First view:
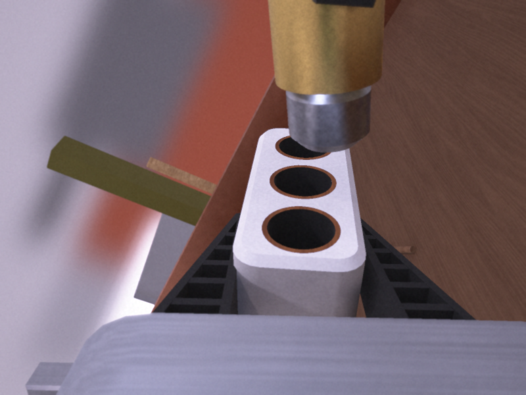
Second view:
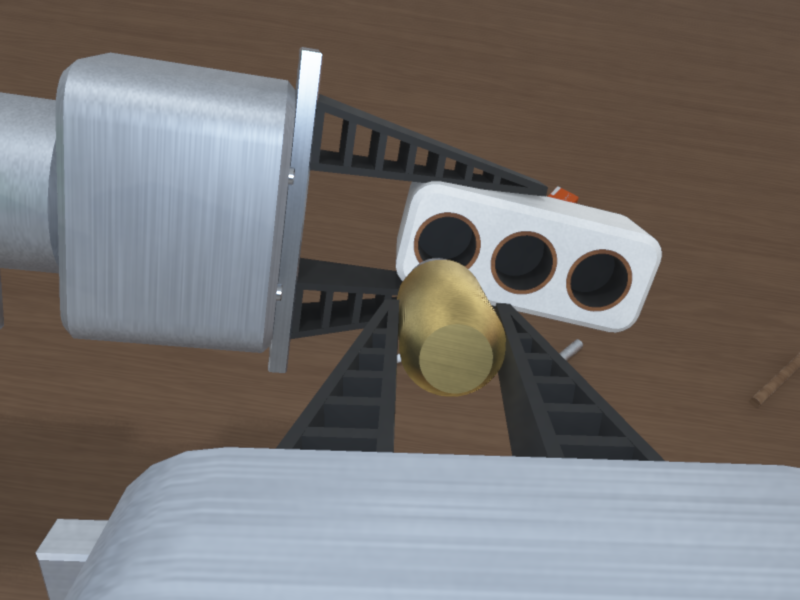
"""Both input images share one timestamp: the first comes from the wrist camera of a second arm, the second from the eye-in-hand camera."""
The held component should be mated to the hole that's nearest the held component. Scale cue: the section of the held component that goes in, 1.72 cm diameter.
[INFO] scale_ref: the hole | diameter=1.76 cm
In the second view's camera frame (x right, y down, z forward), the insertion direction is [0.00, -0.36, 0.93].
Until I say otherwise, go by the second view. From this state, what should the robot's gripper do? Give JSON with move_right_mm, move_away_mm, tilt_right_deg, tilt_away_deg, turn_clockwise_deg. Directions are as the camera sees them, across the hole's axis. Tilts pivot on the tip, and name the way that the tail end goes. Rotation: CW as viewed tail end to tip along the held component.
{"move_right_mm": 5.1, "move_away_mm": -3.1, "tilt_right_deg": -2, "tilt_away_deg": 6, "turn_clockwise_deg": 0}
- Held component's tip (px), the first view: [329, 139]
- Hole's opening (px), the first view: [301, 228]
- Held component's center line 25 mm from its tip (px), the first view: [326, 18]
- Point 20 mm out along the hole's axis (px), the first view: [305, 158]
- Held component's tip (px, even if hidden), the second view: [436, 288]
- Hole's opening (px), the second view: [447, 245]
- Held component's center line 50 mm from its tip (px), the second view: [453, 351]
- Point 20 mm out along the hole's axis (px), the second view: [451, 265]
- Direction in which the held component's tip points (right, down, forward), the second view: [-0.02, -0.26, 0.97]
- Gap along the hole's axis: 26.5 mm
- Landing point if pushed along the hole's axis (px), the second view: [432, 258]
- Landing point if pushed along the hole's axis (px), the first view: [320, 237]
